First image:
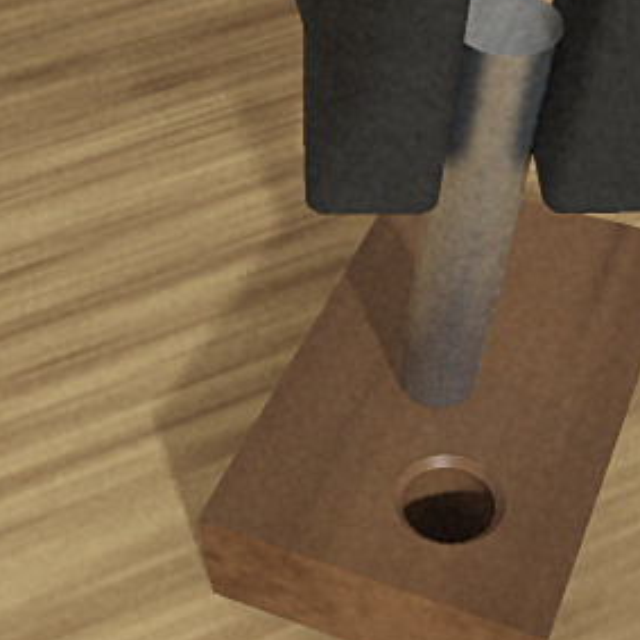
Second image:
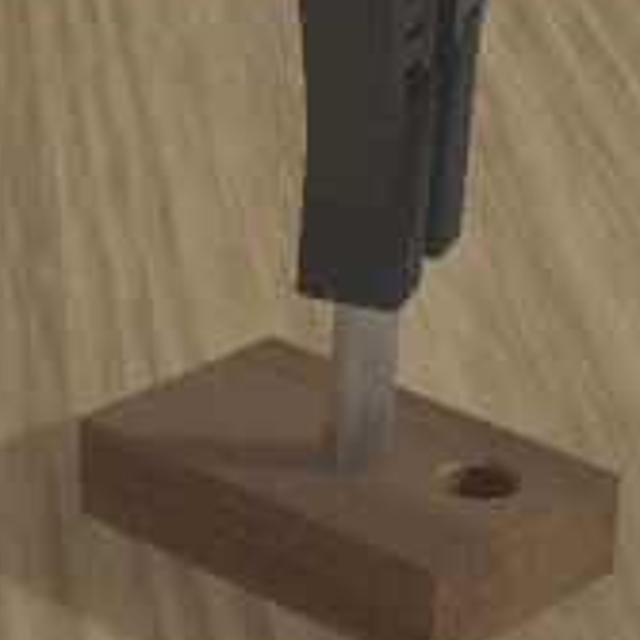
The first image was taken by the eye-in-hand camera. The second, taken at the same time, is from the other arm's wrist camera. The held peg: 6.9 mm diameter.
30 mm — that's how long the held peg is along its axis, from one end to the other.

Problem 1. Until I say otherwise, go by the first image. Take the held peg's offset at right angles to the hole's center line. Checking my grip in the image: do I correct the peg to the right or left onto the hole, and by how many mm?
Right, 3 mm
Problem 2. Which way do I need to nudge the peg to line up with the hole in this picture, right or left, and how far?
Right, 3 mm
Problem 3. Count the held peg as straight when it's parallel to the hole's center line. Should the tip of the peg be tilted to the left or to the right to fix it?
The tip should be tilted to the right.
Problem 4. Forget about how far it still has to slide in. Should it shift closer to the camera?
Yes
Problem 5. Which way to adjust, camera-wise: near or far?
Near.
